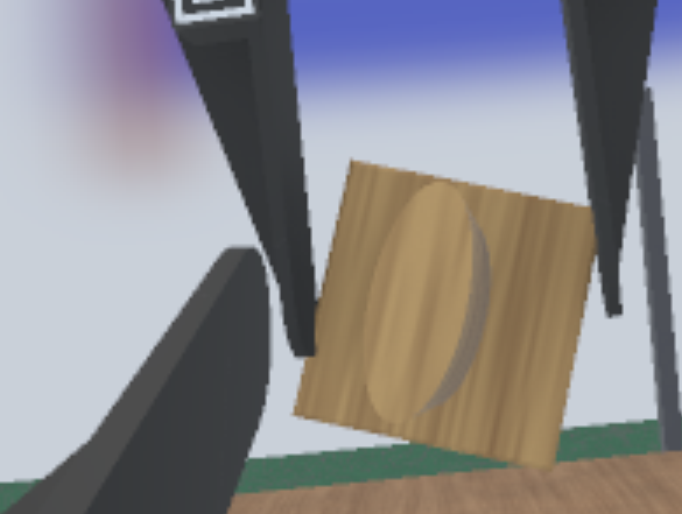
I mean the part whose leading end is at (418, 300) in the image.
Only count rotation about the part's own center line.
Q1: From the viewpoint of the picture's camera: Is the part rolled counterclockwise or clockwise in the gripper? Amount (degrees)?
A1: 19.0° clockwise
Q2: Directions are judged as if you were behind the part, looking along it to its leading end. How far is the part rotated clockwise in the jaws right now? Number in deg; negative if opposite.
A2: -19.0
